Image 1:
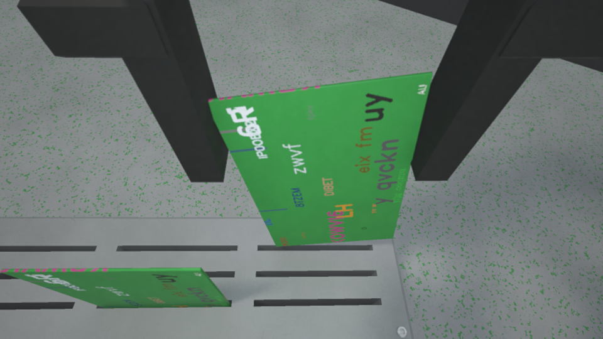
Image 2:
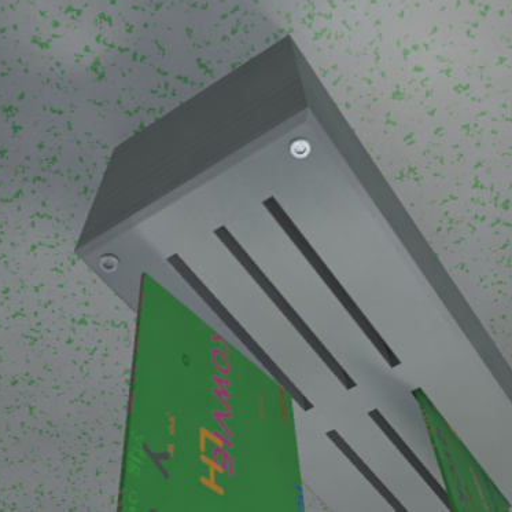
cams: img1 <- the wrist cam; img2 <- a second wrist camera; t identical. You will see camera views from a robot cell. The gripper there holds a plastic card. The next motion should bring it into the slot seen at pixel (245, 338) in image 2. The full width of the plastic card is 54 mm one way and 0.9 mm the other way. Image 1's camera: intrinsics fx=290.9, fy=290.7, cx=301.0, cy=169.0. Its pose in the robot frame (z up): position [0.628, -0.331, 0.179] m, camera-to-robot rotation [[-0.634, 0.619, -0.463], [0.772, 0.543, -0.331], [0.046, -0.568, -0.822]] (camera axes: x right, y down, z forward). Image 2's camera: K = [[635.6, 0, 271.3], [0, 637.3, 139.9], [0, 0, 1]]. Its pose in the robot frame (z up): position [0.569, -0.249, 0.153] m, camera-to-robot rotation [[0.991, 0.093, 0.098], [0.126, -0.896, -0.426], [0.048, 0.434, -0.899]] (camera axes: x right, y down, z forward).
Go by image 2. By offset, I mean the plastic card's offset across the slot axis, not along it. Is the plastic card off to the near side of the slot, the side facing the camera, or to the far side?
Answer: near

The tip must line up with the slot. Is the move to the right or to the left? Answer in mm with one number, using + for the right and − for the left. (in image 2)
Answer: 5

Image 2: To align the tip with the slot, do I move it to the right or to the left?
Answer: Right

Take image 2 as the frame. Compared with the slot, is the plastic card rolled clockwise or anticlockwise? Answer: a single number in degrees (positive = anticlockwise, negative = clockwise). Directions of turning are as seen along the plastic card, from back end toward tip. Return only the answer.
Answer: 0

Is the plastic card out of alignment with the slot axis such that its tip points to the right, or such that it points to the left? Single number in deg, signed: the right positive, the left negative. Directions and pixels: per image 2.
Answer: -2

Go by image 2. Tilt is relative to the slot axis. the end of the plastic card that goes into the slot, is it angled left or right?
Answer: left

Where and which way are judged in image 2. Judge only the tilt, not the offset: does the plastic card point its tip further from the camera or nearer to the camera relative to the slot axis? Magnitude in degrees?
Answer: 11 deg nearer

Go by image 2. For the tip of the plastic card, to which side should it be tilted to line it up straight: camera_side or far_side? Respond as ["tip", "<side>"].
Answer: ["tip", "far_side"]
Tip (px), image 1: (333, 241)
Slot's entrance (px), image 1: (315, 247)
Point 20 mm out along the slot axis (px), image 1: (319, 231)
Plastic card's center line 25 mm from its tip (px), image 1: (330, 215)
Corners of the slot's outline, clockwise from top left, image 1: (257, 245), (372, 244), (373, 250), (257, 250)
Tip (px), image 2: (224, 339)
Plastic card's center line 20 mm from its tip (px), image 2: (226, 430)
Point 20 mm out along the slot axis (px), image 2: (246, 410)
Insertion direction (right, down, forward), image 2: [-0.05, -0.43, 0.90]
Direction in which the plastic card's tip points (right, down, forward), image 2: [-0.08, -0.60, 0.80]
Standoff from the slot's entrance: 7 mm
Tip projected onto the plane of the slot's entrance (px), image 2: (224, 317)
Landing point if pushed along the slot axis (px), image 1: (331, 247)

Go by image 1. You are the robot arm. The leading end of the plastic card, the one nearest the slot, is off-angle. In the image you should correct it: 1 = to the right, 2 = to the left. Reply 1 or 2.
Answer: 2

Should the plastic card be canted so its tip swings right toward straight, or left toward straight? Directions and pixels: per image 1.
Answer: Left

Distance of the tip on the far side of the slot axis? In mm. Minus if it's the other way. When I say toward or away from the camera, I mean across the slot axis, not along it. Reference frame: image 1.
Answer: 3

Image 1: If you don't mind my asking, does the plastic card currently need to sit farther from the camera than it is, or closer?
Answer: closer
